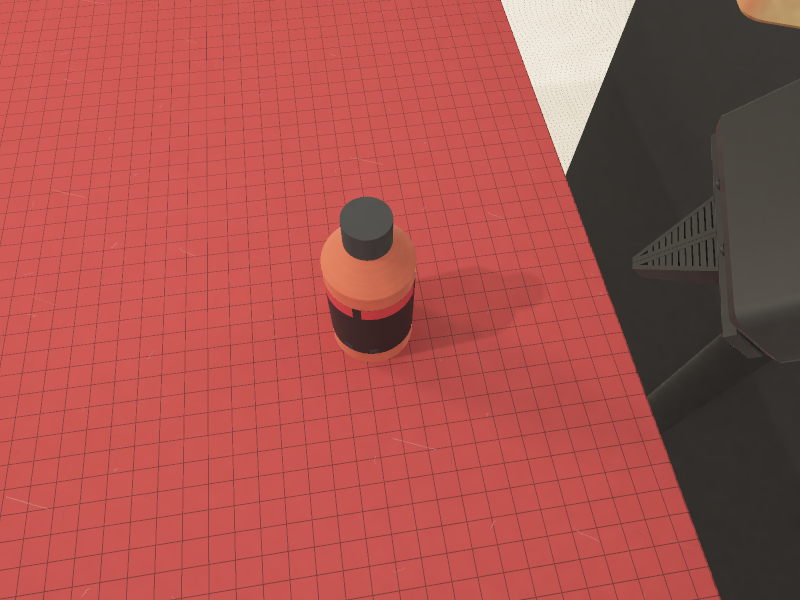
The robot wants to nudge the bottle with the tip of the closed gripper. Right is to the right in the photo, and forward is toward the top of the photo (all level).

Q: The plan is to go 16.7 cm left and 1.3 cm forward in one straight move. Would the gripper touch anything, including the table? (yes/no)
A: no
